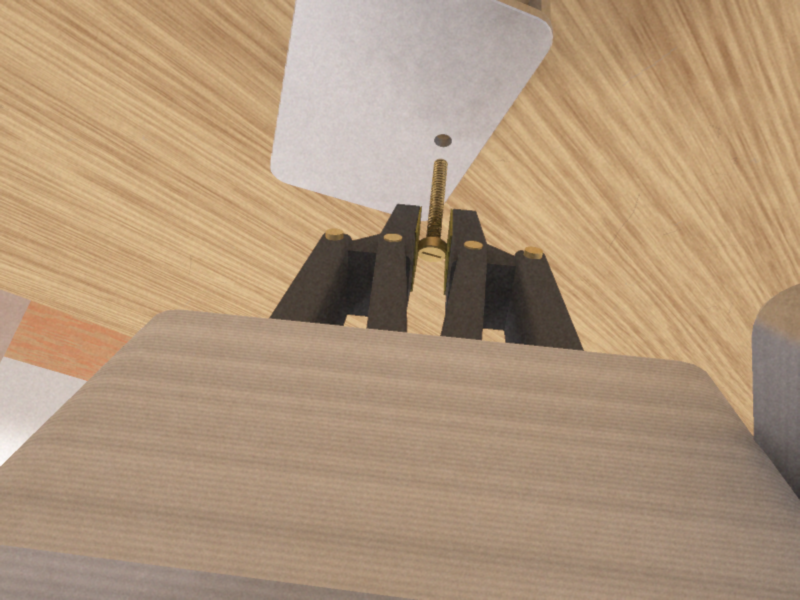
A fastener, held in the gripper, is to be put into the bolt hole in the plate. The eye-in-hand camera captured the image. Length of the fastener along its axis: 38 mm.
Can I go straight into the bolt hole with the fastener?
Yes. It's lined up and straight, so slide it straight in.

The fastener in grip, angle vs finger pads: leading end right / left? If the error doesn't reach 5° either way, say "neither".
neither

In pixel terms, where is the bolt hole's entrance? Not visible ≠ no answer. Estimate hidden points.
[443, 140]

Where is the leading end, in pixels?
[440, 163]

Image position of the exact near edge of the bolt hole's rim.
[443, 134]

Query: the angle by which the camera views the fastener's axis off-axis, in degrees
48

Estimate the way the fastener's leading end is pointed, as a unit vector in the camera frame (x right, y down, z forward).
[0.11, -0.88, 0.45]

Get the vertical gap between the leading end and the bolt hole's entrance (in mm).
10.3

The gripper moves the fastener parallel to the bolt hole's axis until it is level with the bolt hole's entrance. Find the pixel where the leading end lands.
[443, 140]

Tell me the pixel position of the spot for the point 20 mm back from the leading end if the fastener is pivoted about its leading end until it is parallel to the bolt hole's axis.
[436, 209]
